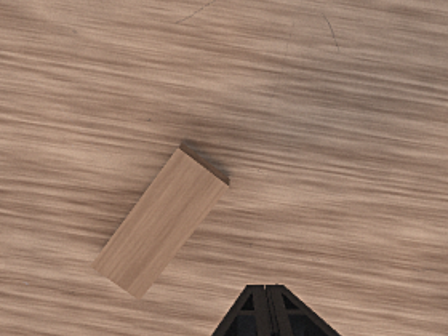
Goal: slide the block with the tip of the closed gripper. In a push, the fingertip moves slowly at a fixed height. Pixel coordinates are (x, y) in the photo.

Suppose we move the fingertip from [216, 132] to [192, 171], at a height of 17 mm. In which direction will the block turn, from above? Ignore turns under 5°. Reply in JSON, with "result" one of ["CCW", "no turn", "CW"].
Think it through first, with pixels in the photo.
In the photo, it goes mostly down.
The center of mass is at [160, 221].
The push's line passes through the center of mass.
Pushing down, through the center of mass, slides it with almost no turn.
Answer: {"result": "no turn"}
